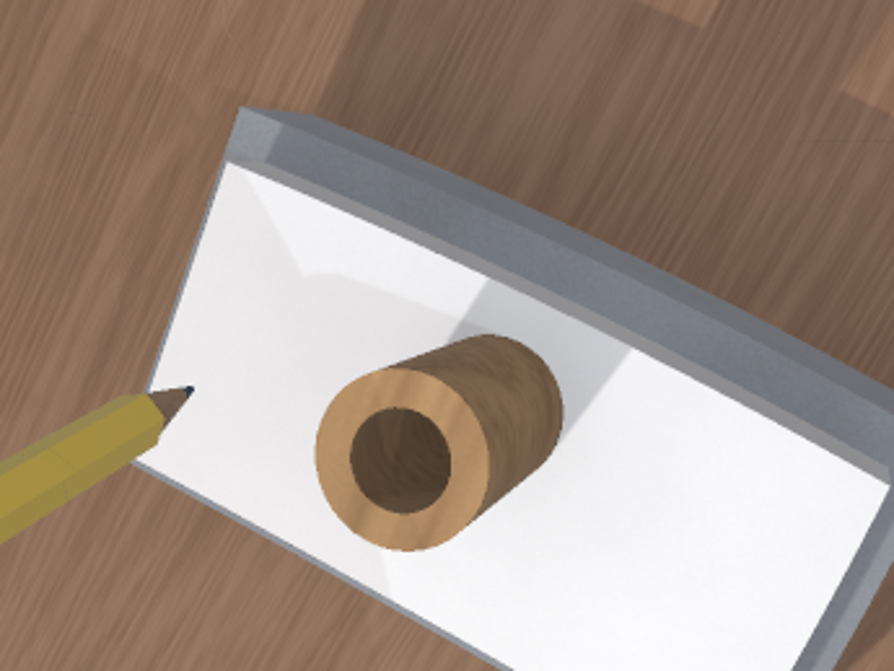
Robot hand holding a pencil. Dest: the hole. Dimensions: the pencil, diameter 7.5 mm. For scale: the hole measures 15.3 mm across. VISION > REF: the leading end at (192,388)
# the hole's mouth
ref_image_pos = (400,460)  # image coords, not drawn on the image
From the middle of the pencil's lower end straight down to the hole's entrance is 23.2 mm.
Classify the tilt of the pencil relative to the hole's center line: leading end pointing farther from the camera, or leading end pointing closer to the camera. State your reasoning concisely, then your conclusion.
Leading end at (192,388)
30 mm back along its center line: (75,457)
If it were straight, that would be at (72,424)
The difference has a component of 11.2 px farther from the camera
At about 7.38 px/mm, that's 11.2 / 7.38 = 1.5 mm
Its tail end leans asin(1.5 / 30) = 3° that way, so its leading end points closer to the camera
So: Closer
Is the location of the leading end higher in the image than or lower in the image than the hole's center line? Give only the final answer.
Higher
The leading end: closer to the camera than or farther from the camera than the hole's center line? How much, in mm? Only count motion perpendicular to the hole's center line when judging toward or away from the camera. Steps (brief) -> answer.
Leading end at (192,388), hole at (400,460)
Gap along the axis ≈ 23.2 mm
Pushed straight in, it lands at (263,367)
Its miss has a component of 90.9 px farther from the camera
Scale that way ≈ 6.38 px/mm
Offset = 90.9 / 6.38 = 14.2 mm
So: 14.2 mm farther
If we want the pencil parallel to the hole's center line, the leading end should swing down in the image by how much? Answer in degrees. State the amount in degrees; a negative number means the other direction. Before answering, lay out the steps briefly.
Leading end at (192,388)
30 mm back along its center line: (75,457)
If it were straight, that would be at (72,424)
The difference has a component of 30.8 px down in the image
At about 8.81 px/mm, that's 30.8 / 8.81 = 3.5 mm
Its tail end leans asin(3.5 / 30) = 7° that way, so its leading end points up in the image
So: +7
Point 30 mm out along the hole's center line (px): (322,504)
